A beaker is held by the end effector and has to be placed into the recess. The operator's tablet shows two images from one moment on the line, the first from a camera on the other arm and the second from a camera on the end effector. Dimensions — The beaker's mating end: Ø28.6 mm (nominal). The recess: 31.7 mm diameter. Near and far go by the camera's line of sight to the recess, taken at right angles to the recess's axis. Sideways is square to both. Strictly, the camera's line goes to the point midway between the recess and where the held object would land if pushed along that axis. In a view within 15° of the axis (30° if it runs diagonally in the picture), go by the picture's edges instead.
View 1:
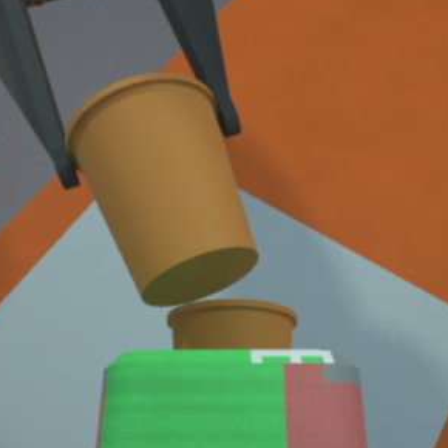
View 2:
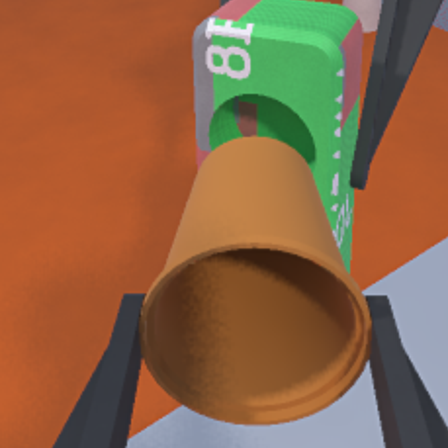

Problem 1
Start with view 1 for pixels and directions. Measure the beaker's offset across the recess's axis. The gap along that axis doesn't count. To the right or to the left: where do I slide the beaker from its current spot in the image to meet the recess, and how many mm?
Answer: To the right, 7.2 mm
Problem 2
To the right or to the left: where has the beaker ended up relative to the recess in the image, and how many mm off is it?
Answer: To the left, 7.2 mm
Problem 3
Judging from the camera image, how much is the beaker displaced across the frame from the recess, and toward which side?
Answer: 7.2 mm toward the left
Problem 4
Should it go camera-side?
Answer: No.
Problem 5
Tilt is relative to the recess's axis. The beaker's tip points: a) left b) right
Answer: b
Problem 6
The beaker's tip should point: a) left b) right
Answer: a
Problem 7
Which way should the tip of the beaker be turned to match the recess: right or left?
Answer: Left
